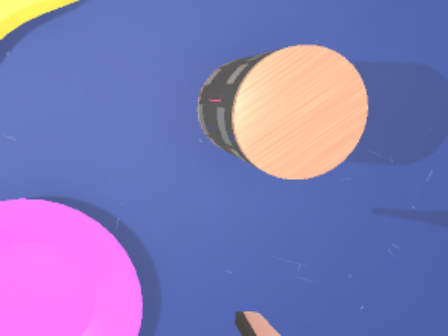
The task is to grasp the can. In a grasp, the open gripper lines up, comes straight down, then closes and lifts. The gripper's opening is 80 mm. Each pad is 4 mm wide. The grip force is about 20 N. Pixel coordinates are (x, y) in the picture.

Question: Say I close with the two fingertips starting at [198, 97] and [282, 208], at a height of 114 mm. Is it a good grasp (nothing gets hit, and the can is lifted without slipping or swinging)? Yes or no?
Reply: No
